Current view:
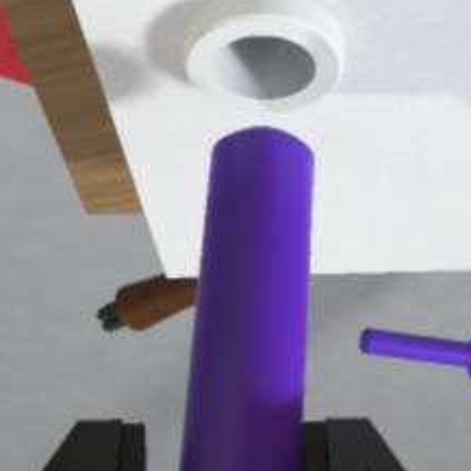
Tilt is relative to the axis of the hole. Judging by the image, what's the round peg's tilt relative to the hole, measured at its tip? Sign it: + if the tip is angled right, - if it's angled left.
2°
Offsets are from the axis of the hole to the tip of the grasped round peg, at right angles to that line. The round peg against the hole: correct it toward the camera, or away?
toward the camera
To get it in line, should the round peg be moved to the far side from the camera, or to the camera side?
To the camera side, 4 mm.
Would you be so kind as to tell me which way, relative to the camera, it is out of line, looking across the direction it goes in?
Away from the camera
